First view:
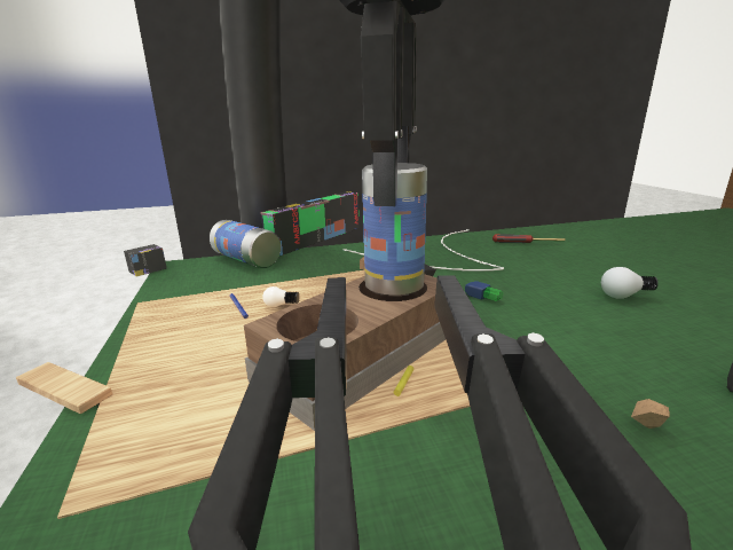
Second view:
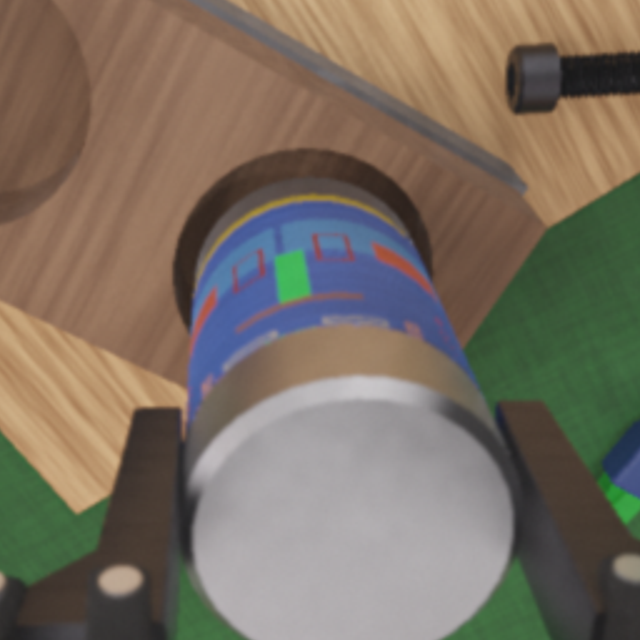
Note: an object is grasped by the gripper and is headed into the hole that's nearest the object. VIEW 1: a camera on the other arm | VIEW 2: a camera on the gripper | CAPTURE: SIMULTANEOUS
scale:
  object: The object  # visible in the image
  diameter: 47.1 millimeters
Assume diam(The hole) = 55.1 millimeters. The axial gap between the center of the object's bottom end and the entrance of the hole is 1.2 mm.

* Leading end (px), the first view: x=394, y=285
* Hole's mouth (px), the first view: x=392, y=286
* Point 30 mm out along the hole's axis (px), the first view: x=393, y=251
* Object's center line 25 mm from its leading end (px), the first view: x=394, y=255
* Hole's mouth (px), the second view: x=303, y=277
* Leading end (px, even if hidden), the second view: x=307, y=284
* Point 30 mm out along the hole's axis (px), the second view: x=313, y=337
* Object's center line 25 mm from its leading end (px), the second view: x=315, y=333
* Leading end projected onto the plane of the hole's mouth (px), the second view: x=306, y=282
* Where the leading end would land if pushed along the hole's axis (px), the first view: x=394, y=286
